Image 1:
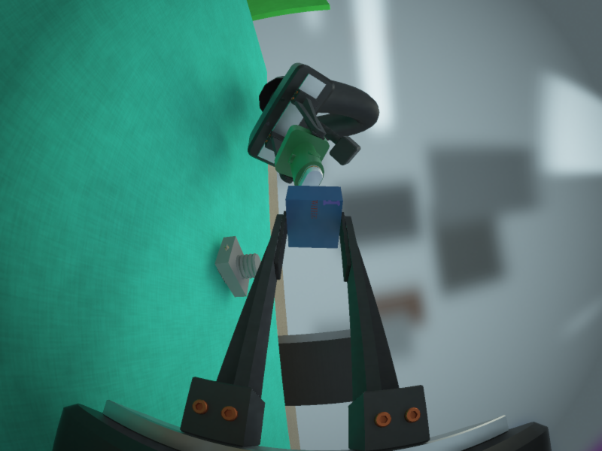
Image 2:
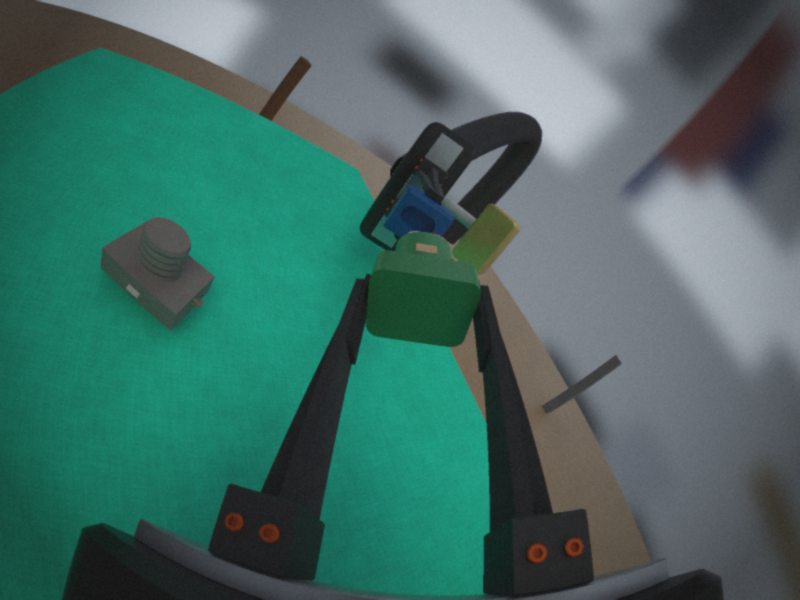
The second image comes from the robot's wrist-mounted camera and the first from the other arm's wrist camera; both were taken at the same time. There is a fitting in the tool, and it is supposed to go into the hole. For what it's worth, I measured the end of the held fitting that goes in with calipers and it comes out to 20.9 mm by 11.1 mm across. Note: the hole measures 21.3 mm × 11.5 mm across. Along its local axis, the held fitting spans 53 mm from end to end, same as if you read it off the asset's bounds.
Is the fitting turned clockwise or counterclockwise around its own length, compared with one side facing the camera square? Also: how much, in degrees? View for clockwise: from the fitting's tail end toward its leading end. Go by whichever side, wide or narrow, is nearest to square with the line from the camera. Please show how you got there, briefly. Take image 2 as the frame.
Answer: Across its leading end, its midline runs from [404, 238] to [443, 244]
Square to the camera, that would run from [404, 240] to [443, 242]
So it's rolled about 7° clockwise
=> Clockwise, 7°
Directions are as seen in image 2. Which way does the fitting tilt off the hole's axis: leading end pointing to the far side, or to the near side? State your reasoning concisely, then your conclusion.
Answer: Leading end at [424, 241]
50 mm back along its center line: [420, 306]
If it were straight, that would be at [430, 284]
The difference has a component of 21.8 px to the far side
At about 2.42 px/mm, that's 21.8 / 2.42 = 9.0 mm
Its tail end leans asin(9.0 / 50) = 10° that way, so its leading end points to the near side
=> Near side
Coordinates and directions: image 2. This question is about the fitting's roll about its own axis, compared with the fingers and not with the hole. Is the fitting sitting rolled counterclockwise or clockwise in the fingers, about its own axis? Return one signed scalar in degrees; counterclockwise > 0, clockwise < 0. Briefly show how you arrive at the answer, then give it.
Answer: Across its leading end, its midline runs from [404, 238] to [443, 244]
Square in the fingers, that would run from [404, 240] to [443, 242]
So it's rolled about 7° clockwise
=> -7
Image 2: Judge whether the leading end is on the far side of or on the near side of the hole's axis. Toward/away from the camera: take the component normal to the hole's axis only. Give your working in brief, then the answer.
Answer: Image 2: leading end at [424, 241], hole at [418, 220]
Image 1: leading end at [311, 183], hole at [315, 210]
Let g be the gap along the axis, d the offset away from image 2's camera, and s the offset to the right in image 2
s ≈ 1.9 mm
In image 2 it looks 10.9 mm out along the axis: 0.24 g + 0.97 d - 0.02 s = 10.9
In image 1 it looks 17.0 mm out along the axis: 0.57 g + 0.55 d + 0.61 s = 17.0
Solving: g = 22.2 mm, d = 5.8 mm
=> Far side
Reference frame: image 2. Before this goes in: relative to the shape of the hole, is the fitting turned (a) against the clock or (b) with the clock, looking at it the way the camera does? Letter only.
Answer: a
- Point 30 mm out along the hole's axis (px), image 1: [315, 185]
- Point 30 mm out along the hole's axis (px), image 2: [419, 235]
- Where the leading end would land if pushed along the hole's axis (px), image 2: [422, 229]
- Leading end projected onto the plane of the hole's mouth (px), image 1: [310, 202]
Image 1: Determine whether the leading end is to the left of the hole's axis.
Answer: Yes
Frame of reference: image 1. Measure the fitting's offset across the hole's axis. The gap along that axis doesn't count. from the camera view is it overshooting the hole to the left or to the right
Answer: to the left
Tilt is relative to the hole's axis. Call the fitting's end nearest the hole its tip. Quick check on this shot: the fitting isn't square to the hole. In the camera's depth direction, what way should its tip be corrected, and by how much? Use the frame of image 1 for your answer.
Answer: Toward the camera, 3°
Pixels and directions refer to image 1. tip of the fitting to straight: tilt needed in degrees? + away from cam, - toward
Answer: -3°
